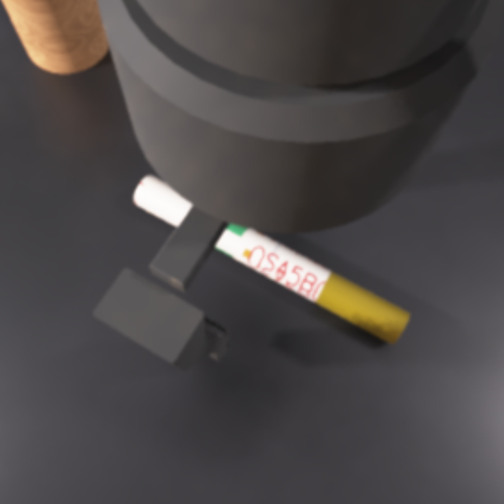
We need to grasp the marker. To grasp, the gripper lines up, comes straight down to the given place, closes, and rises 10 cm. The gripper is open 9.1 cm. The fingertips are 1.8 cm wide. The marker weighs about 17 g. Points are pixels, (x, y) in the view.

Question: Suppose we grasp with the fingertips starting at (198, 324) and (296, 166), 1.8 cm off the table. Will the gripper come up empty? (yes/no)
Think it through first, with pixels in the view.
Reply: Way in: clear.
Between the pads: nothing. They close 0.2 cm short of it.
Answer: yes
